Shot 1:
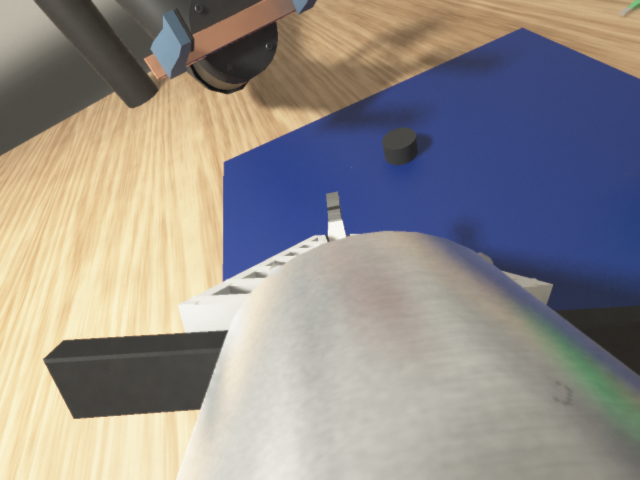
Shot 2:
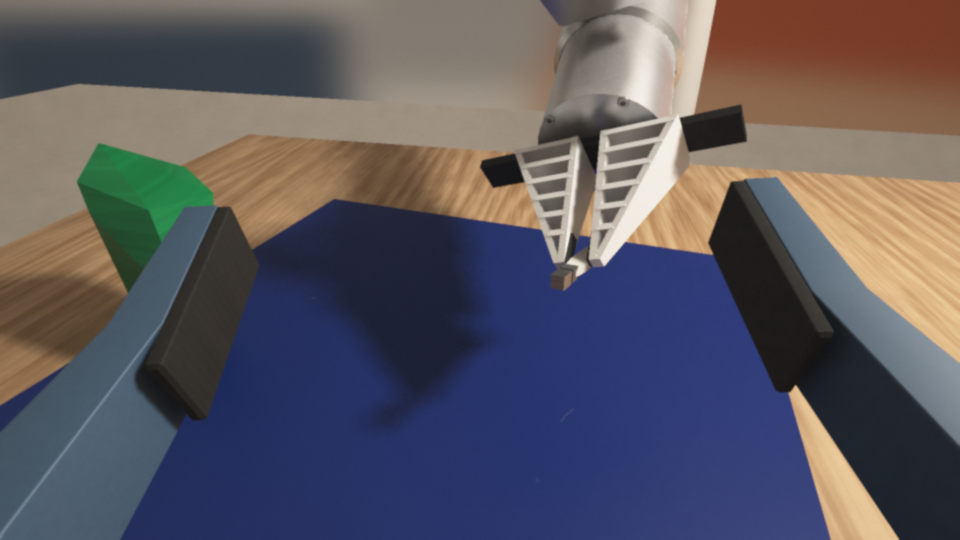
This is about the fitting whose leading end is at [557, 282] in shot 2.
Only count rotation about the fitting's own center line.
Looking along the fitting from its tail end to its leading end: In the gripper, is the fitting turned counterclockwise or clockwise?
Counterclockwise
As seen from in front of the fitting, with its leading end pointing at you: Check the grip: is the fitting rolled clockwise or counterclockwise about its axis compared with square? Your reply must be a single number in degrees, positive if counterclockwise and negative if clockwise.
-15
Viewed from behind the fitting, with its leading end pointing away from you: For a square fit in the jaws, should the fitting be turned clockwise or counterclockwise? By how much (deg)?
Clockwise, 15 deg
